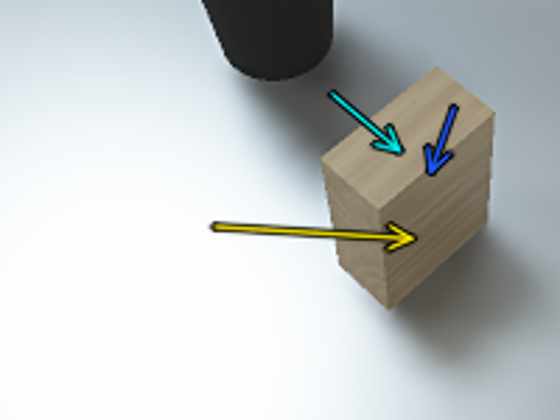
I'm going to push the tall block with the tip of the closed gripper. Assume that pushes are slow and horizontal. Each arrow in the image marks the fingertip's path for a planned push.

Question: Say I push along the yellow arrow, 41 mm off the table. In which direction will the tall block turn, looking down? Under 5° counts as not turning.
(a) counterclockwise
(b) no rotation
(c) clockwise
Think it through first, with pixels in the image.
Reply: The push goes from [214, 226] to [411, 238].
In the image, it goes mostly right.
The center of mass is at [411, 193]. Projected to the push's height, it's at [411, 180].
The push's line passes below the center of mass.
Pushing right, below the center of mass, turns it counterclockwise.
Answer: a
